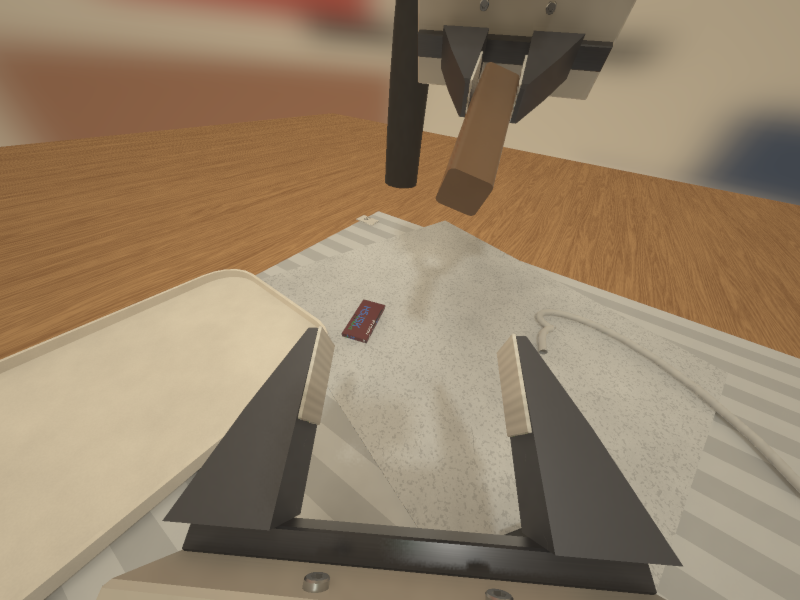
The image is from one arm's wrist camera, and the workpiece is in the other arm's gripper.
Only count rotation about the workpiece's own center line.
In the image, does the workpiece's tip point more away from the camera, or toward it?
Toward

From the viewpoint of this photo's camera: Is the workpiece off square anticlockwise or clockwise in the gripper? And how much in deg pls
16° clockwise

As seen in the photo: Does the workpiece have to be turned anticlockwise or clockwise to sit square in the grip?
Anticlockwise
